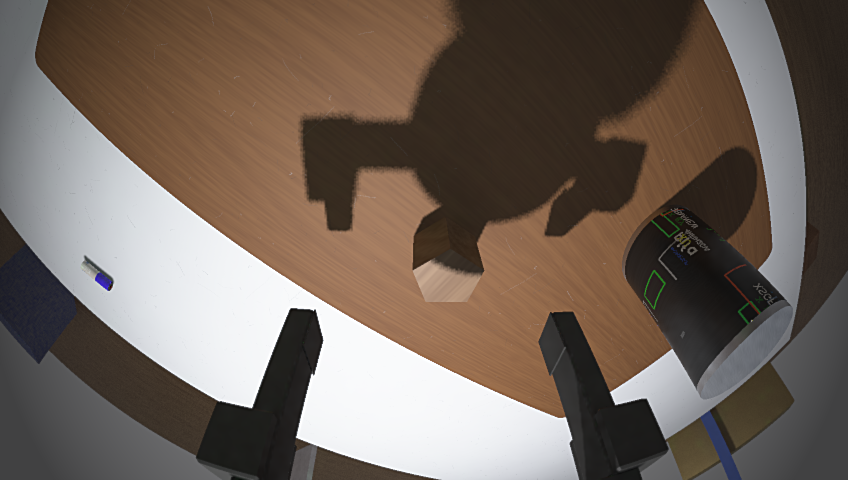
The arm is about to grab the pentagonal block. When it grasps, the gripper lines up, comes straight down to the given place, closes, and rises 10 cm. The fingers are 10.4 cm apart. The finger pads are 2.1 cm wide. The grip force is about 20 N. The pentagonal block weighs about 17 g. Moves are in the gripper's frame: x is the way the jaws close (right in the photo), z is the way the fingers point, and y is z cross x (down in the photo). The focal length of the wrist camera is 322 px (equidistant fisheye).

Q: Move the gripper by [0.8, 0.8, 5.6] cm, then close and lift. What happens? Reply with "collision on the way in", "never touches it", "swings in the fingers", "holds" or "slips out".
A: holds

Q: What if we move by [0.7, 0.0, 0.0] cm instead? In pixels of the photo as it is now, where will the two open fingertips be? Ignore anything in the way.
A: [334, 326] and [556, 326]

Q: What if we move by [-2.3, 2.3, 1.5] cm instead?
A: [294, 331] and [484, 337]

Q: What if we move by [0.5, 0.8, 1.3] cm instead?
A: [338, 317] and [541, 319]

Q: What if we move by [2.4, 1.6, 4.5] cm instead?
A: [382, 290] and [552, 290]
